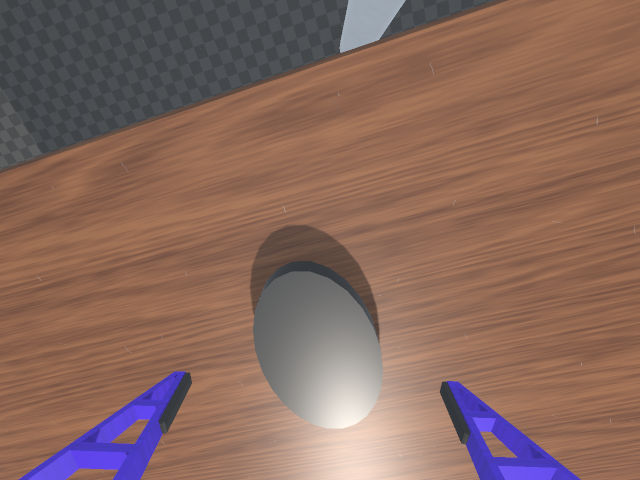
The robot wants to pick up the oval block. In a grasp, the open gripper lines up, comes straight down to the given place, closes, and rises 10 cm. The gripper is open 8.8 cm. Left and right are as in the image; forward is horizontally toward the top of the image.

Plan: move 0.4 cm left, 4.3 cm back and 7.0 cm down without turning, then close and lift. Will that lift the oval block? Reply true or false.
true

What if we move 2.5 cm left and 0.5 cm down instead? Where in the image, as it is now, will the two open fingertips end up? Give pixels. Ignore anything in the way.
(129, 365) and (366, 374)

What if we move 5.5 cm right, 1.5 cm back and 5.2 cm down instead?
(338, 320) and (503, 325)
